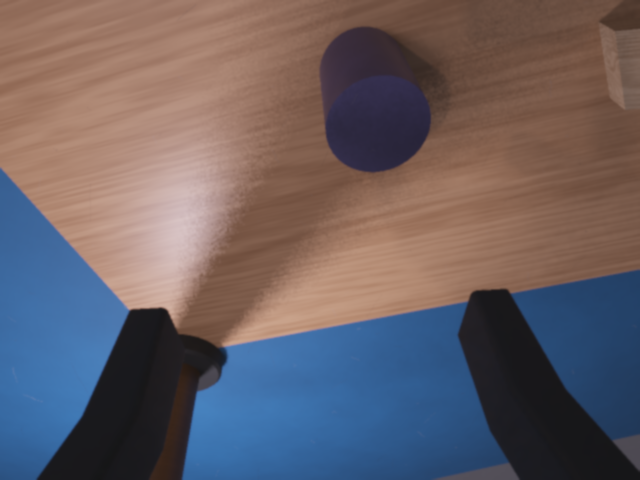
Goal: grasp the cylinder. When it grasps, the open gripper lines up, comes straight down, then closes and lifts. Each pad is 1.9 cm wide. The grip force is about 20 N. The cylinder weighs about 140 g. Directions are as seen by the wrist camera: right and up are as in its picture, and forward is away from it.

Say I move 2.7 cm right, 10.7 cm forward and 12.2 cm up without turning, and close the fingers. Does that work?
No

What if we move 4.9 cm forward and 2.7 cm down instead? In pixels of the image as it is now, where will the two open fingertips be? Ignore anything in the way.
[222, 376] and [418, 365]

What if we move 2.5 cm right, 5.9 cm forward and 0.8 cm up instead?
[293, 277] and [477, 267]

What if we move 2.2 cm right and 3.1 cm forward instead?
[279, 310] and [501, 298]
